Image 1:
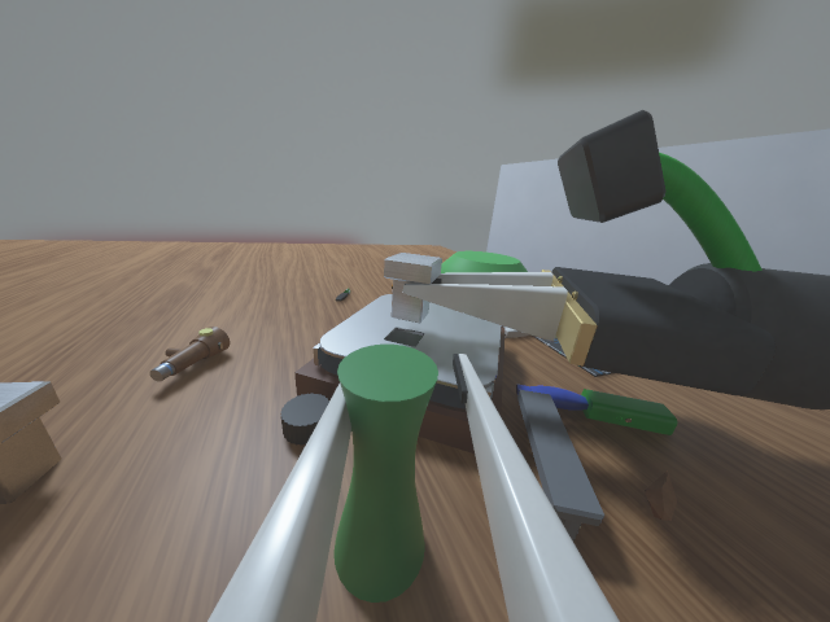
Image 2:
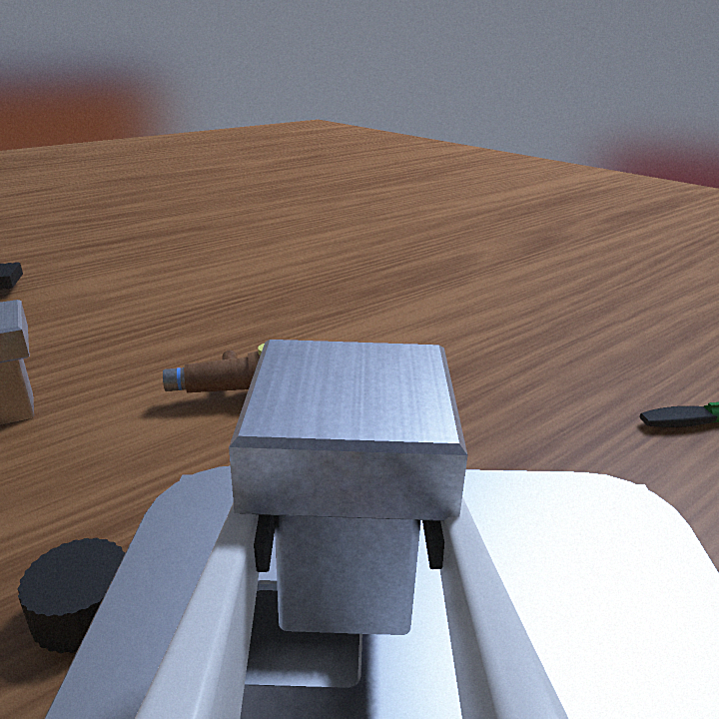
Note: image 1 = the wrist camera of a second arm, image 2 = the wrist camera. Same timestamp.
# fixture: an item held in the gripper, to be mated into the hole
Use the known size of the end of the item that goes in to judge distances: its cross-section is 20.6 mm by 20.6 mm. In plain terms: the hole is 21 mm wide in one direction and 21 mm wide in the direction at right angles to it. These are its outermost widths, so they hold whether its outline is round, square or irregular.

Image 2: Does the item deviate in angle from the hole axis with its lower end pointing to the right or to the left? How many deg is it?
Left, 2°
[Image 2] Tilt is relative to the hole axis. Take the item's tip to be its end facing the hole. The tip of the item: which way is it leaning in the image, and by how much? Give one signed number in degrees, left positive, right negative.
2°
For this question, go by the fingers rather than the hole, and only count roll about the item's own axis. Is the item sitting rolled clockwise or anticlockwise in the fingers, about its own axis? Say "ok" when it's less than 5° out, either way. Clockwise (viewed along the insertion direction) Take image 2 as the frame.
ok
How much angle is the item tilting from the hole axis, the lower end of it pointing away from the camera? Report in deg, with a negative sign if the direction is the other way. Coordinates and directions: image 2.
0
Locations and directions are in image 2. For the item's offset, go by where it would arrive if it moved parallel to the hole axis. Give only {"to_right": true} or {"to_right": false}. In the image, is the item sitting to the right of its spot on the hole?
{"to_right": true}
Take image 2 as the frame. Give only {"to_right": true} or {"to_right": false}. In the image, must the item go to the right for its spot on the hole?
{"to_right": false}
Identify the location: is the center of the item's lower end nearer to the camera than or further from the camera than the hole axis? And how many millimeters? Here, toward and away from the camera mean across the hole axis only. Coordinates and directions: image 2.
Nearer, 1 mm
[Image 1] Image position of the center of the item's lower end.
(410, 315)
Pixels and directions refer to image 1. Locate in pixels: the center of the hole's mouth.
(404, 336)
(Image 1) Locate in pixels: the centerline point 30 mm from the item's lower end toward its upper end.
(414, 271)
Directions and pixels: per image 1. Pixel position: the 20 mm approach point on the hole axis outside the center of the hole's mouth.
(406, 308)
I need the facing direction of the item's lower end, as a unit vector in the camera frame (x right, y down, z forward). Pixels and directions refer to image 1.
[-0.08, 0.93, 0.35]
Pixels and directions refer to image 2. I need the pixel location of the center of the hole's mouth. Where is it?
(300, 629)
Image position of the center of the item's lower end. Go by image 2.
(346, 583)
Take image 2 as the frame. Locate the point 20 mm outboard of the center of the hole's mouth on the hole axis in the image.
(295, 544)
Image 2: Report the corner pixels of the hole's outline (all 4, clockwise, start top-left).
(252, 581), (361, 584), (357, 685), (228, 681)
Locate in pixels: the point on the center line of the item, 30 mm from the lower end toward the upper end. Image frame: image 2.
(350, 435)
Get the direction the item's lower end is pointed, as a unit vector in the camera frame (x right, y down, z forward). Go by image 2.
[-0.03, 0.88, 0.47]
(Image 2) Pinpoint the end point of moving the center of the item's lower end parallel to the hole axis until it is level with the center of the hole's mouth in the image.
(347, 631)
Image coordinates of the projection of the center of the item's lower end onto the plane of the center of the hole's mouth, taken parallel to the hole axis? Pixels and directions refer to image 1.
(409, 331)
